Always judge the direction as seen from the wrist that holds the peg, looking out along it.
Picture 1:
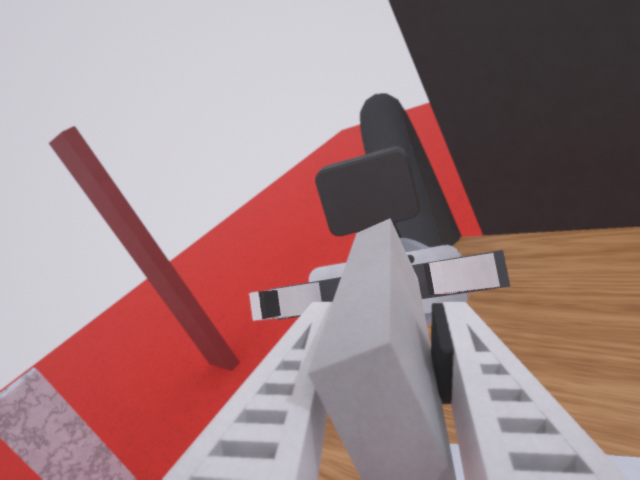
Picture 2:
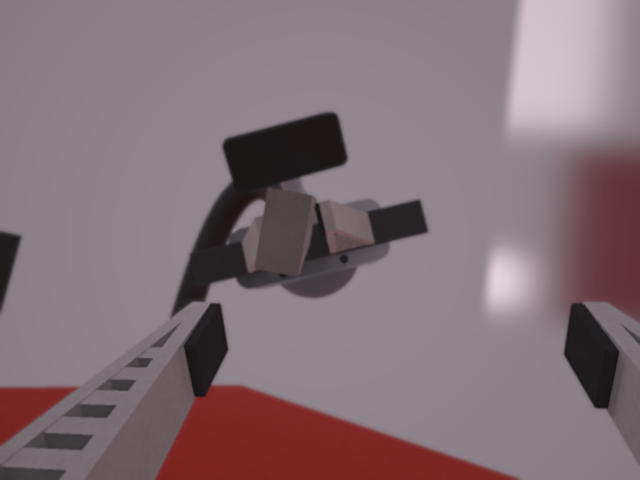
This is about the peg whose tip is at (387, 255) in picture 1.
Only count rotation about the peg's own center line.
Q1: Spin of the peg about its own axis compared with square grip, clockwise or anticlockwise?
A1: Anticlockwise
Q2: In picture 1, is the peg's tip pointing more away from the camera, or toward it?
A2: Away
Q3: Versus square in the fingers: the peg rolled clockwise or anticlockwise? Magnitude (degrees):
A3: 23 degrees anticlockwise
